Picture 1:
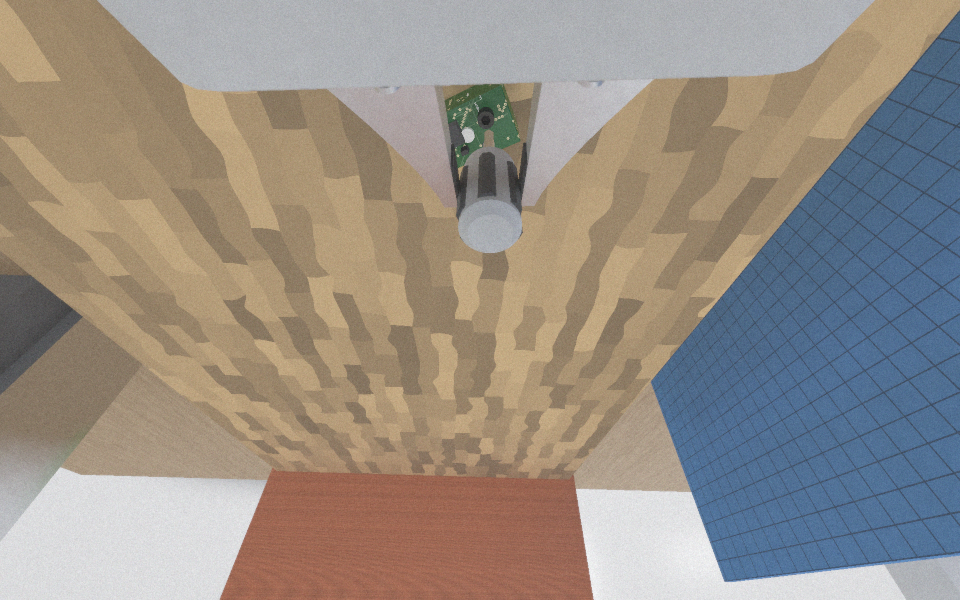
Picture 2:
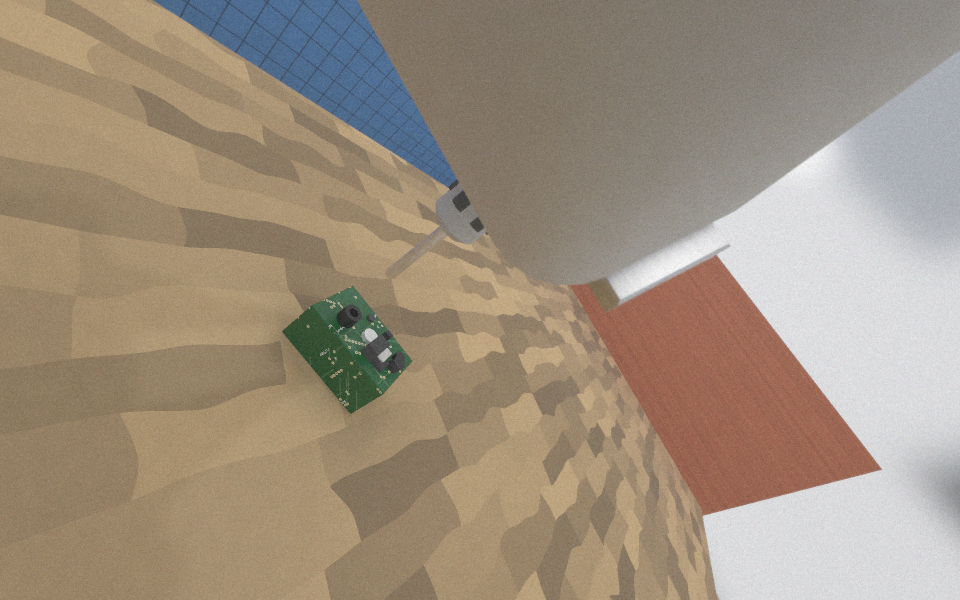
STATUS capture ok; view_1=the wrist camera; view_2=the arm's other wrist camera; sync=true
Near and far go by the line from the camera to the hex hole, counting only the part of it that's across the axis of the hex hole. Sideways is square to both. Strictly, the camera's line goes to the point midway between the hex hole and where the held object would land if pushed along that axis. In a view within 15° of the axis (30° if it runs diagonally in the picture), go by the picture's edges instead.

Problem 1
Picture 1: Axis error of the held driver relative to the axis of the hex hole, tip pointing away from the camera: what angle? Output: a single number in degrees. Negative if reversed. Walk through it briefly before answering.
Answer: Tip at [488, 134]
50 mm back along its center line: [489, 190]
If it were straight, that would be at [489, 190]
The difference has a component of 0.0 px further from the camera
At about 2.56 px/mm, that's 0.0 / 2.56 = 0.0 mm
Its tail end leans asin(0.0 / 50) = 0° that way
So: 0
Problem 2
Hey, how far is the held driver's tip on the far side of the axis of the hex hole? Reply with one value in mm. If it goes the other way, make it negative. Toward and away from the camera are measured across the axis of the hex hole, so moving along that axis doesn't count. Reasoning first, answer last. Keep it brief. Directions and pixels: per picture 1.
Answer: Picture 1: tip at [488, 134], hex hole at [485, 120]
Picture 2: tip at [388, 275], hex hole at [353, 312]
Let g be the gap along the axis, d the offset away from picture 1's camera, and s the offset to the right in picture 1
s ≈ 1.5 mm
In picture 1 it looks 5.7 mm out along the axis: 0.33 g + 0.94 d - 0.01 s = 5.7
In picture 2 it looks 20.1 mm out along the axis: 0.76 g + 0.58 d + 0.3 s = 20.1
Solving: g = 29.0 mm, d = -4.1 mm
So: -4.1
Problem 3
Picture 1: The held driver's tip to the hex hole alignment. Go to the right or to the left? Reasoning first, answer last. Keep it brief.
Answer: Tip at [488, 134], hex hole at [485, 120]
Gap along the axis ≈ 29.0 mm
Pushed straight in, it lands at [488, 112]
Its miss has a component of 2.8 px to the right
Scale that way ≈ 1.92 px/mm
Offset = 2.8 / 1.92 = 1.5 mm
So: Left
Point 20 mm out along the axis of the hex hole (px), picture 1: [485, 135]
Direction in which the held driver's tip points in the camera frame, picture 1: [0.01, -0.73, 0.68]
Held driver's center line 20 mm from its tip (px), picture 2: [423, 247]
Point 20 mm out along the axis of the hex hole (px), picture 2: [382, 289]
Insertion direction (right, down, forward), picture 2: [-0.77, 0.51, 0.39]
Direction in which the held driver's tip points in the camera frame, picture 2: [-0.77, 0.51, 0.39]
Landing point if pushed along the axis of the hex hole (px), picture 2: [345, 310]
